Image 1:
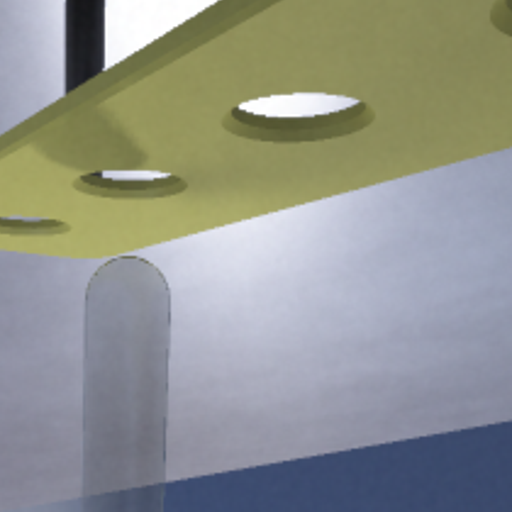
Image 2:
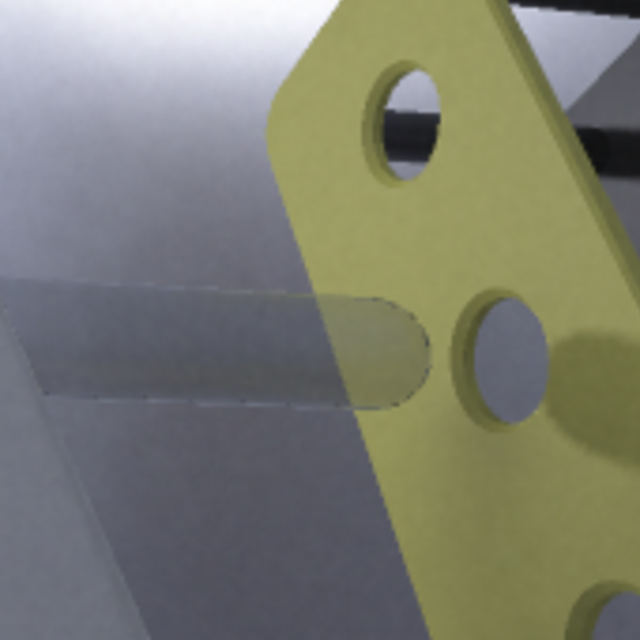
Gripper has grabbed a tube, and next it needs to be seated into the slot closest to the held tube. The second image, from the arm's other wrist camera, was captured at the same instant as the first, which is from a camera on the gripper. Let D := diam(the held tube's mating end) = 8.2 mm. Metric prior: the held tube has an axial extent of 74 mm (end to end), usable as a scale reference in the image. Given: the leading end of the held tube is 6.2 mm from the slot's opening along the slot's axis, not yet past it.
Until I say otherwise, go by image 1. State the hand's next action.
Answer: It's lined up and straight, so slide it straight in.
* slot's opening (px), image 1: [129, 185]
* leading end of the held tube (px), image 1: [128, 257]
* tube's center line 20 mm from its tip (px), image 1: [123, 471]
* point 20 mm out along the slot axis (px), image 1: [123, 406]
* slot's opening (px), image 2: [496, 360]
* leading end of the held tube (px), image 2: [419, 355]
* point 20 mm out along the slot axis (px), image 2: [250, 348]
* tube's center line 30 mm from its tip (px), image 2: [34, 337]
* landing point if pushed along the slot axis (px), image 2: [494, 359]
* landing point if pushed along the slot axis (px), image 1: [130, 186]
